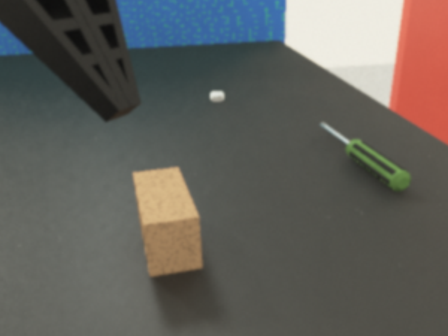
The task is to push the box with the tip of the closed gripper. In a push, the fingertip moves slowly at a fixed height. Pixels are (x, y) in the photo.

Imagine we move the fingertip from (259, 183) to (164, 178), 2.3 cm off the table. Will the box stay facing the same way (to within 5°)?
No
